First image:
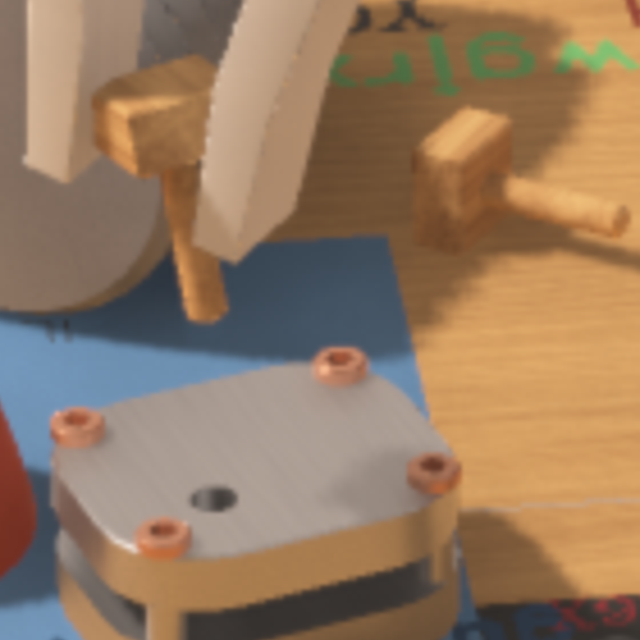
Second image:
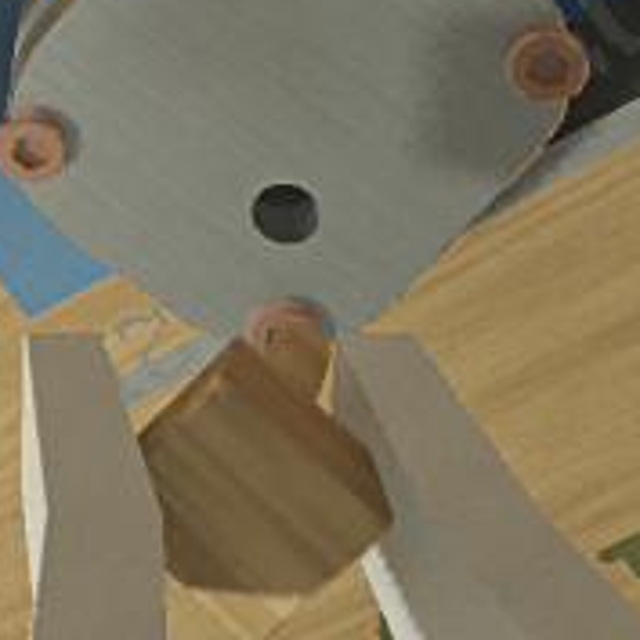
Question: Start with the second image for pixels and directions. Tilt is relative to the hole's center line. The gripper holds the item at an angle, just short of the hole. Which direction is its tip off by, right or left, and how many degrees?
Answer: Right, 12 degrees

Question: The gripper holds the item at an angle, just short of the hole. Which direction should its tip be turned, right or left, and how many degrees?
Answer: Left, 12 degrees

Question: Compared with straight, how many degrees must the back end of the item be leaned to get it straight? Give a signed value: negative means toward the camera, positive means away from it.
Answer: +5°

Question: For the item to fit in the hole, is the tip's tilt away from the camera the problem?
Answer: Yes

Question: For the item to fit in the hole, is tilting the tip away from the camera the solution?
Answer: No
